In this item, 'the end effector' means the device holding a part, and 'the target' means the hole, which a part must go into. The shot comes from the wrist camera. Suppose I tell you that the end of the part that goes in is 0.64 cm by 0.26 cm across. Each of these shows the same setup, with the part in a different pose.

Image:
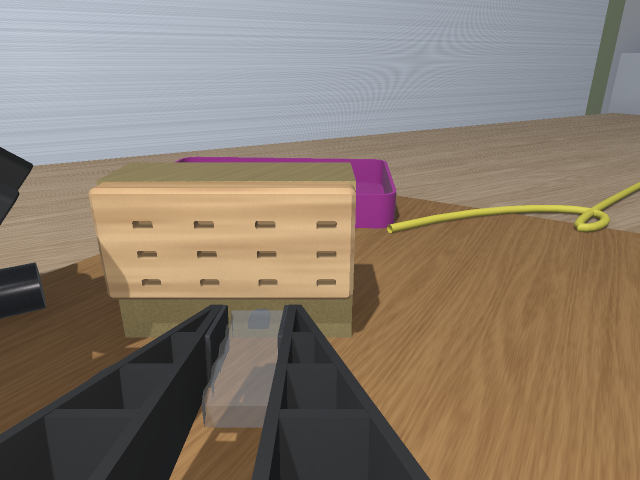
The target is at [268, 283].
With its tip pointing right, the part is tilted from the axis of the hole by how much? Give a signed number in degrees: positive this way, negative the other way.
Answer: 0.0

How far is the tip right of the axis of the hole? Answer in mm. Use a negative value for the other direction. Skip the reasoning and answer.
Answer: 0.0

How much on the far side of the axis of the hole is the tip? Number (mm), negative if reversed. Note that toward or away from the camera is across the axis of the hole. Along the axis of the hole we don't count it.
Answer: 0.0

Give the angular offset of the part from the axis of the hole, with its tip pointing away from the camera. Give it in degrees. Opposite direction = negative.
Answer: 0.0
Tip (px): [261, 311]
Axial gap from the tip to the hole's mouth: 19.6 mm

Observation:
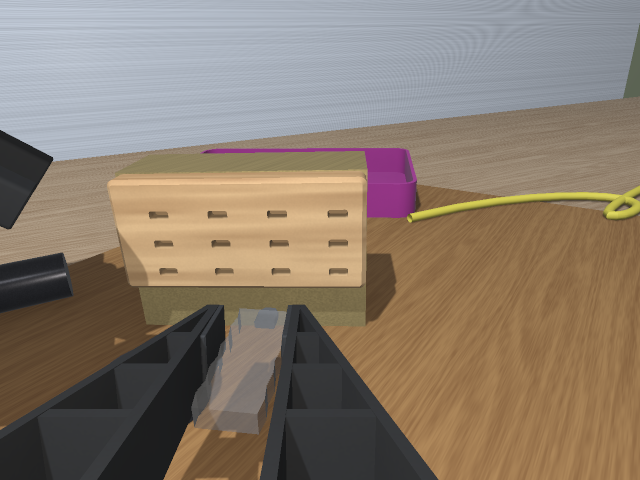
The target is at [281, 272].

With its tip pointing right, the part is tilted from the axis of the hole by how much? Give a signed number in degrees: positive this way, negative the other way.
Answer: 3.4

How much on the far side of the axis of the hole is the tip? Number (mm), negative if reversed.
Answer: 1.9

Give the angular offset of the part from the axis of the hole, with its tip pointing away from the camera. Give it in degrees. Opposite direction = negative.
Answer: -2.6
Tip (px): [270, 309]
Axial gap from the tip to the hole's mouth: 23.1 mm

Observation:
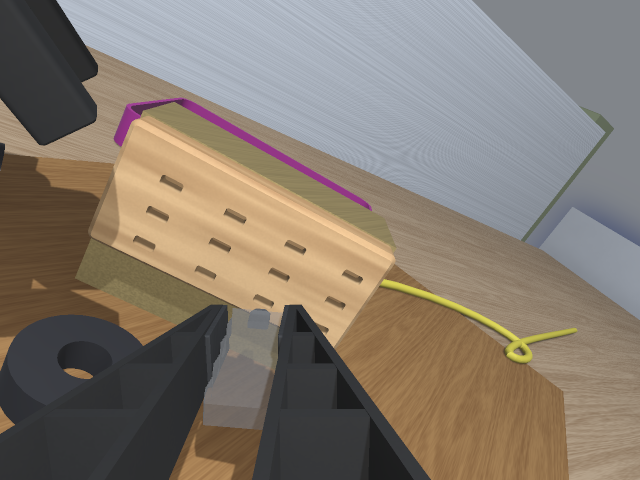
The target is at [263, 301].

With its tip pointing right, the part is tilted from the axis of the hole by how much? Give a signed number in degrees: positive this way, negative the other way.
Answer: -0.3

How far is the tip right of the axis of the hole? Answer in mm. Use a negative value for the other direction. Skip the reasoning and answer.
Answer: 0.0

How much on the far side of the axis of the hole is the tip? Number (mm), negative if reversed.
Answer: 0.3

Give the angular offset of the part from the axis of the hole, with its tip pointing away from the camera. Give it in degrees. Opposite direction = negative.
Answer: -0.2
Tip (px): [261, 310]
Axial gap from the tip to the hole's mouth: 5.5 mm

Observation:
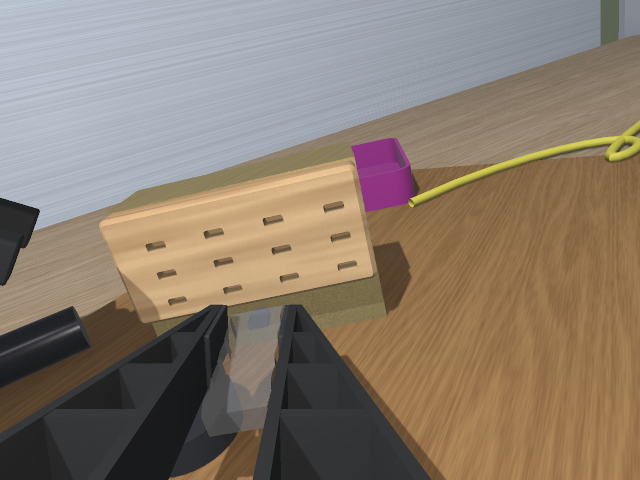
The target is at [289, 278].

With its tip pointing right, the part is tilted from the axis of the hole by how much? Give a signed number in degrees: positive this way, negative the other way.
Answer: -0.5

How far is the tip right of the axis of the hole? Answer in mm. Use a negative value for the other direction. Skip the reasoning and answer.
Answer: -7.4

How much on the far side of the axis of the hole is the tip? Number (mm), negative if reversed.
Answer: 3.7

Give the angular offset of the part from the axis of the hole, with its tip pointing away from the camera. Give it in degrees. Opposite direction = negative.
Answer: -2.5
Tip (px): [261, 309]
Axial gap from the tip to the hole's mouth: 18.3 mm

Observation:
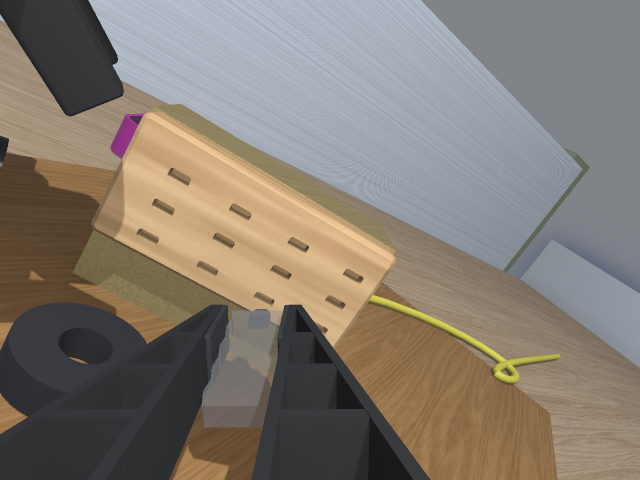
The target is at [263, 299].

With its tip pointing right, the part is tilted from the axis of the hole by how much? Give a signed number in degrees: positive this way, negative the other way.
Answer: 0.6

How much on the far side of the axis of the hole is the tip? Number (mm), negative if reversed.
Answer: 1.2

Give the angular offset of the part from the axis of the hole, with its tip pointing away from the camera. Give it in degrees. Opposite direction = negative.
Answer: -4.0
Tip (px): [261, 311]
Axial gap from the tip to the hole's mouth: 6.2 mm

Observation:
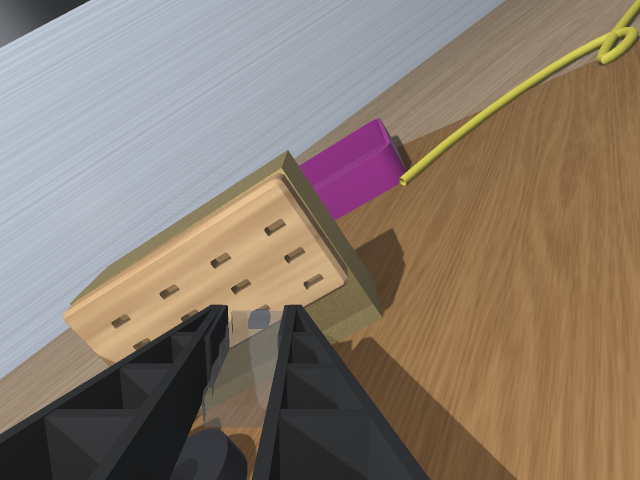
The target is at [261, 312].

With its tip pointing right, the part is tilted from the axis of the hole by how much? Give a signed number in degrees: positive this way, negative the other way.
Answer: 0.0

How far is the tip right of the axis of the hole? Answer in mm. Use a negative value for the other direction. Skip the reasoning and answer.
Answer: 0.1

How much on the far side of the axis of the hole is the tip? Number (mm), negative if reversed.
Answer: -3.7

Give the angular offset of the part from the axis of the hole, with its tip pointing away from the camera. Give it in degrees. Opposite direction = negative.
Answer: 0.0
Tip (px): [261, 311]
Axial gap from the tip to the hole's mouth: 5.3 mm

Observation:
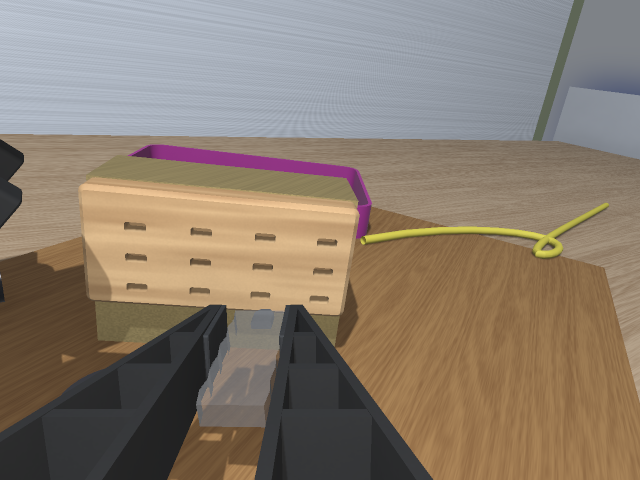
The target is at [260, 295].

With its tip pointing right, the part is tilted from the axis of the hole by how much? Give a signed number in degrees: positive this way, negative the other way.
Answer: 8.0

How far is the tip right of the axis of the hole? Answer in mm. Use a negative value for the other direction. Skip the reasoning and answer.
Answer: 2.2

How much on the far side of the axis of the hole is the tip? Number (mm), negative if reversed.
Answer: -3.2

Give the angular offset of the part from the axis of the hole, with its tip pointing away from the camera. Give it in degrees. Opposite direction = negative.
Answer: 0.3
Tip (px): [265, 311]
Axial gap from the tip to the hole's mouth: 15.4 mm

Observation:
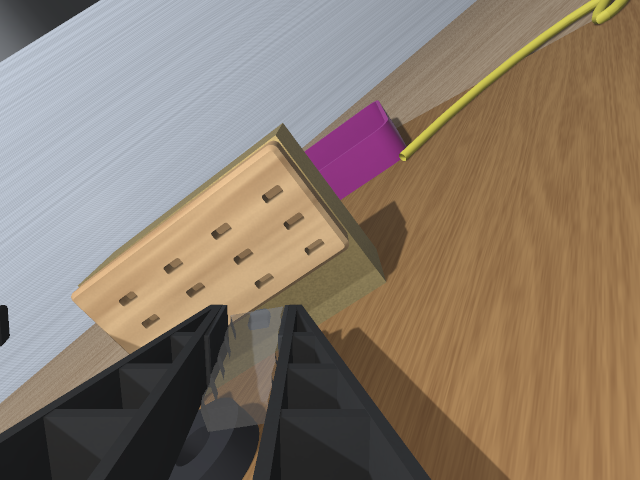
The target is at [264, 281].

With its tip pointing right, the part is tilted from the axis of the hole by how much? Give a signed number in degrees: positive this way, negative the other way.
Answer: -0.1

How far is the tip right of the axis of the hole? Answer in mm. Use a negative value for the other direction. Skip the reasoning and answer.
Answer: 1.4

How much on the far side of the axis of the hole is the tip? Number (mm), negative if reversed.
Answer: 5.4

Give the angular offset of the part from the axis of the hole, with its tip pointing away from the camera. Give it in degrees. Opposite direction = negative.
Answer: 0.1
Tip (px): [261, 311]
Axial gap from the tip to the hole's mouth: 10.3 mm
